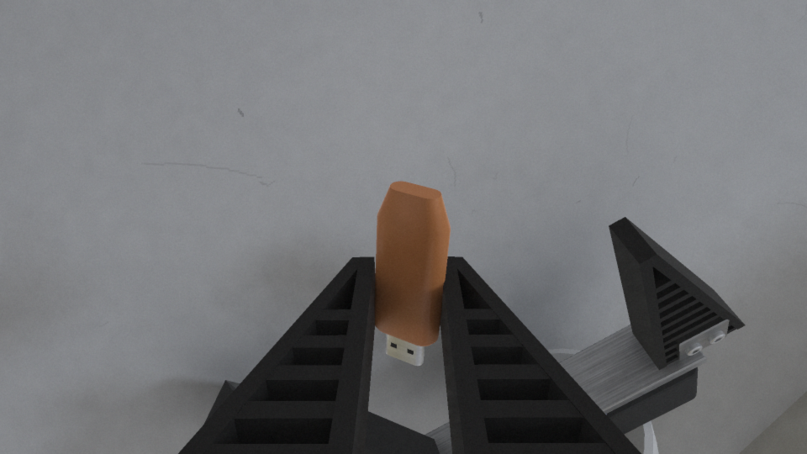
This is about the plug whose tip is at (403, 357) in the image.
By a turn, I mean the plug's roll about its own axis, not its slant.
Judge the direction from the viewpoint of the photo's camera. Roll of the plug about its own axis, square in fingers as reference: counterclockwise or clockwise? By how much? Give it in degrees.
26° clockwise
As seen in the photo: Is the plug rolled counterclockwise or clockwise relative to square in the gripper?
clockwise
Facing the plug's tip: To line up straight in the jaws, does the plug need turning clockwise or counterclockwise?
clockwise
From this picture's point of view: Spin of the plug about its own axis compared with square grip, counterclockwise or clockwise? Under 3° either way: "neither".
clockwise
